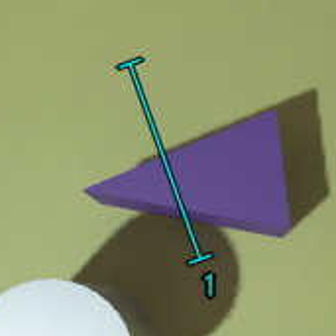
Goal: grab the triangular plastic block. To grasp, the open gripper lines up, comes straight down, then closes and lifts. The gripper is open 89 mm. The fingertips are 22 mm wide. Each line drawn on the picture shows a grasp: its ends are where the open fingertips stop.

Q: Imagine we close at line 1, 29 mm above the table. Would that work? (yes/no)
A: yes
